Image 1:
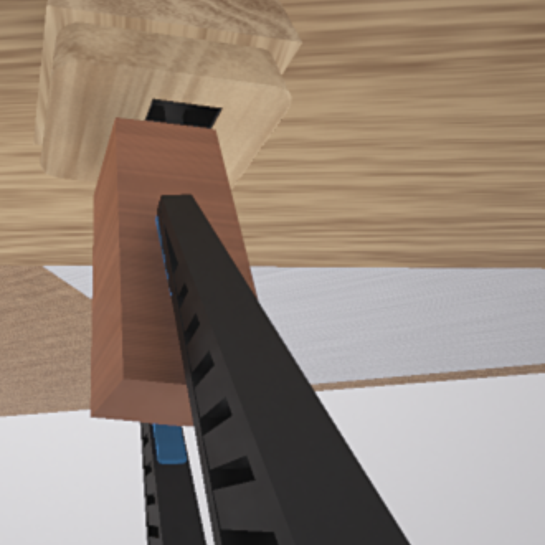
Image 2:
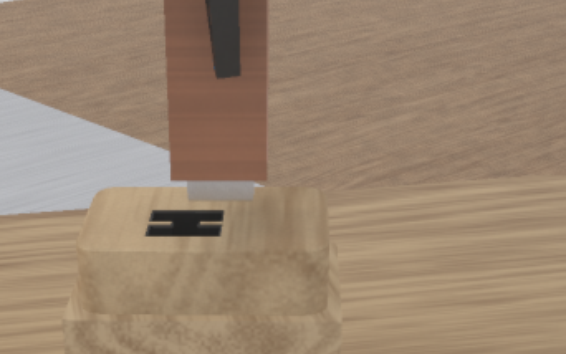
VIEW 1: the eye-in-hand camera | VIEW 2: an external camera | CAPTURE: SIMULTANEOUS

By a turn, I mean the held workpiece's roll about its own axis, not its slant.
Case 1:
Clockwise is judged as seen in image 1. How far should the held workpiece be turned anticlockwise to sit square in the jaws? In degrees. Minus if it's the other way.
8
